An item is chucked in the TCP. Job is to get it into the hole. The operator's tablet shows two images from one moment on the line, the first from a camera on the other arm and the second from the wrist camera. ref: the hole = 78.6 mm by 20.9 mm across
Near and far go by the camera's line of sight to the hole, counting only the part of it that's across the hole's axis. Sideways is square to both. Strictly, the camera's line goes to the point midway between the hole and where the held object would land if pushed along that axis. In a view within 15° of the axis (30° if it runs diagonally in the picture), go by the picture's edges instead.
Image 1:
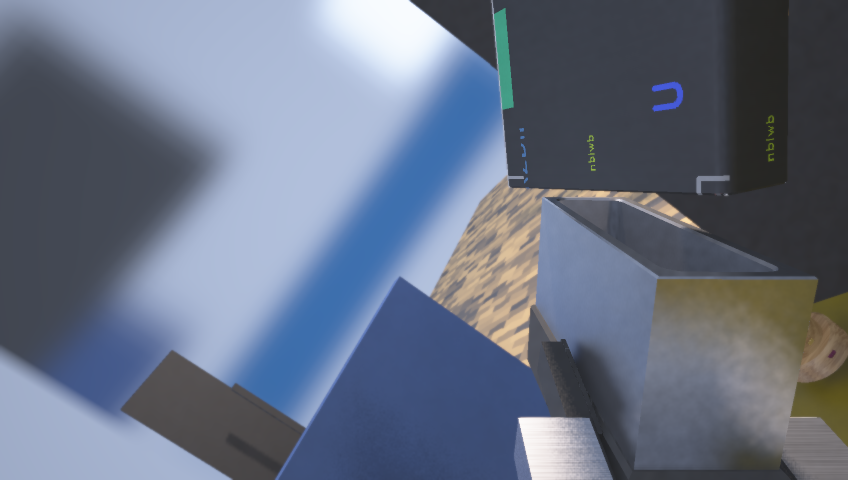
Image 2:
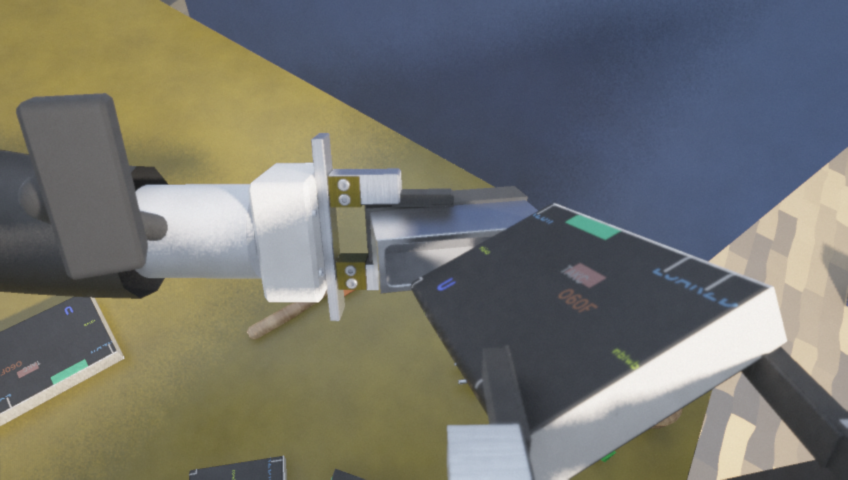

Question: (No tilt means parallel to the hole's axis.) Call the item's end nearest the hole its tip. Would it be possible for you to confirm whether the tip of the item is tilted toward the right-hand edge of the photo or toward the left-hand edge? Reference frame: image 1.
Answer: It is tilted toward the right-hand edge.

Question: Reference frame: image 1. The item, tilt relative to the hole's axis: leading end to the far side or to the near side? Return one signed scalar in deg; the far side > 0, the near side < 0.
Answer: -1

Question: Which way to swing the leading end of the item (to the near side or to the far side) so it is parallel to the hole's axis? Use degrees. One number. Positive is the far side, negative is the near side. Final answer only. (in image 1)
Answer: 1

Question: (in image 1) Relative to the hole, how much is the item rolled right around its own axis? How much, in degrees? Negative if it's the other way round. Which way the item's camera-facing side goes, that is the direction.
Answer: 24

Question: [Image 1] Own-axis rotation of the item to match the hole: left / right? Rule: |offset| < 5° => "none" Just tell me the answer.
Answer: left

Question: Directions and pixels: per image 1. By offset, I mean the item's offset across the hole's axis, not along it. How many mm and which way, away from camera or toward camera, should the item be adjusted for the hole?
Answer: 7 mm toward the camera.

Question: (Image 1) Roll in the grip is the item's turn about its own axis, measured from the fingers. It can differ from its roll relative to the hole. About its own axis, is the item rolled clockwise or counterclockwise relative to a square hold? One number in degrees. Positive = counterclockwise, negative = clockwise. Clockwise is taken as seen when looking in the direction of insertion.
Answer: 25

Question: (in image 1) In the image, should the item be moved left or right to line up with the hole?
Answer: Right

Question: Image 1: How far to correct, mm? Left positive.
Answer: -6 mm

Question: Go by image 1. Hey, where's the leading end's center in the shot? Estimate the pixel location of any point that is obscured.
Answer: (616, 185)

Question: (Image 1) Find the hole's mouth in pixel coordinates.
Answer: (636, 223)

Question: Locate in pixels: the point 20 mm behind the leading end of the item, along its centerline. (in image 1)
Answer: (612, 109)

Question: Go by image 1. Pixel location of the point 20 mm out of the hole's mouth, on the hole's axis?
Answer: (644, 144)

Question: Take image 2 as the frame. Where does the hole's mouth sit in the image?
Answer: (467, 259)

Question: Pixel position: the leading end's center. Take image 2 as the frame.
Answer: (490, 259)

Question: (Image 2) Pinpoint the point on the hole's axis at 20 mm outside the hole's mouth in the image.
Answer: (479, 277)

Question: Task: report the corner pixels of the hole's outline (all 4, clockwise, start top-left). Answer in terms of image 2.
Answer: (384, 246), (546, 232), (543, 271), (386, 286)

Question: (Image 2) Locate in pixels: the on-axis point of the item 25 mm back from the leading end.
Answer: (512, 277)

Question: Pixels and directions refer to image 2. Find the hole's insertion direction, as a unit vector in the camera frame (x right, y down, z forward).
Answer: [-0.18, -0.37, 0.91]

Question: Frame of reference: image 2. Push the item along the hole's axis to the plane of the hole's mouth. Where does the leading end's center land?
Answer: (485, 252)

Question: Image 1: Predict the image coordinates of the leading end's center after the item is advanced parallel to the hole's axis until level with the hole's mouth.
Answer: (613, 217)

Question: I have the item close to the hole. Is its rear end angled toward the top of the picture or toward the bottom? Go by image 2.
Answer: Top

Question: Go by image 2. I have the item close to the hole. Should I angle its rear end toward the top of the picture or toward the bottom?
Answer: Bottom

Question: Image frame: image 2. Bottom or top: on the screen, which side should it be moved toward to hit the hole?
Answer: bottom

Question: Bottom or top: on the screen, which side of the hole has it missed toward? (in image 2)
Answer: top
